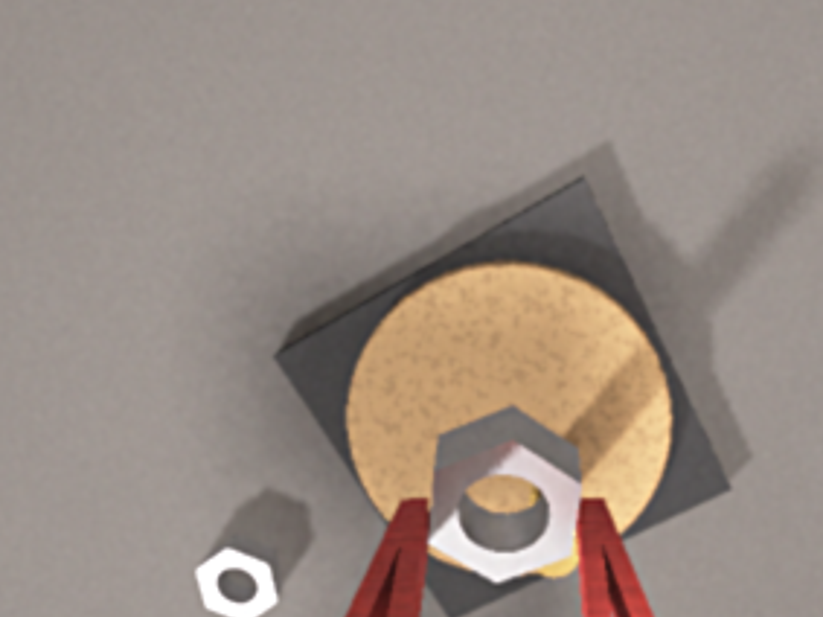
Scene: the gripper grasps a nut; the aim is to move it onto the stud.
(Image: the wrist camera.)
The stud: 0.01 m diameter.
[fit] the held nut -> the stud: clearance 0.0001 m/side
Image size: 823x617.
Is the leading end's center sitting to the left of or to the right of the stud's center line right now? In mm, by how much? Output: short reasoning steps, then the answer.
Leading end at [505, 475], stud at [554, 554]
Gap along the axis ≈ 56.3 mm
Pushed straight on, it lands at [515, 346]
Its miss has a component of 41.5 px to the left
Scale that way ≈ 5.7 px/mm
Offset = 41.5 / 5.7 = 7.3 mm
Answer: left, 7.3 mm
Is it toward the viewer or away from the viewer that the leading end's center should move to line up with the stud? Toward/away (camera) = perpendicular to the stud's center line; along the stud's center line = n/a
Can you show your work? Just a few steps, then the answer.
Leading end at [505, 475], stud at [554, 554]
Gap along the axis ≈ 56.3 mm
Pushed straight on, it lands at [515, 346]
Its miss has a component of 207.3 px toward the viewer
Scale that way ≈ 5.38 px/mm
Offset = 207.3 / 5.38 = 38.5 mm
Answer: away
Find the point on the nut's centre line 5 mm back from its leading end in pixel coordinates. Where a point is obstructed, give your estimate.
[504, 498]
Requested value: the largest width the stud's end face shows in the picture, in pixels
52 px
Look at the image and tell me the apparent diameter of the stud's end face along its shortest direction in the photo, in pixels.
46 px
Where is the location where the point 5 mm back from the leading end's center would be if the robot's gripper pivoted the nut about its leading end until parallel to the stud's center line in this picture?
[503, 492]
